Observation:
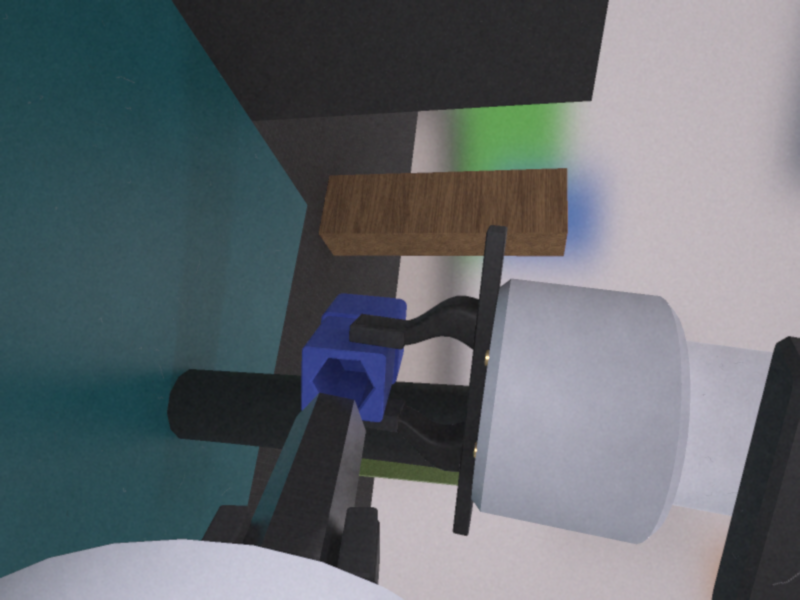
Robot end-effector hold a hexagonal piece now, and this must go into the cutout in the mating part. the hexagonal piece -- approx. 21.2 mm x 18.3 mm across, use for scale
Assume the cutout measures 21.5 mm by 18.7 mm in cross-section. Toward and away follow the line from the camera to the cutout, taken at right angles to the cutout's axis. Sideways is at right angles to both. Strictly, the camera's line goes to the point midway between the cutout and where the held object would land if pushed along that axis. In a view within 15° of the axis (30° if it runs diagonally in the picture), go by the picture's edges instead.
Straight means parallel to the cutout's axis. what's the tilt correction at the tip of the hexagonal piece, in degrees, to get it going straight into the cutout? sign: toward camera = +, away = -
+5°
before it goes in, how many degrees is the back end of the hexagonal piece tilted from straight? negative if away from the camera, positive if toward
+5°
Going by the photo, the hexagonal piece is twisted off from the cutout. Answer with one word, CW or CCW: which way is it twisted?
CW
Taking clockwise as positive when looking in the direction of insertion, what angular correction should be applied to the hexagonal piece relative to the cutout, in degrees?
-9°
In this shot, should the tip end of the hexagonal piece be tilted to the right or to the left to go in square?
It should be tilted to the right.
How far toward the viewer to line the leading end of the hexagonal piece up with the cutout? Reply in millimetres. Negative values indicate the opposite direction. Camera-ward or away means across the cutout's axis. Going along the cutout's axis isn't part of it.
1
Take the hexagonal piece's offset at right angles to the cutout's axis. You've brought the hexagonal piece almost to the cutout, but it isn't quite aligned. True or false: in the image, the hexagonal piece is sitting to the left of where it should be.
False
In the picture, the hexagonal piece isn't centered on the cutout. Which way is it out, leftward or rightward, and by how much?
Rightward, 2 mm
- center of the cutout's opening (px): (342, 385)
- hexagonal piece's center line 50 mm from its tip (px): (300, 531)
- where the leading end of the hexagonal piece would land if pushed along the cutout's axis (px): (346, 388)
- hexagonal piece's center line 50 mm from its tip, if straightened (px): (278, 540)
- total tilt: 6°
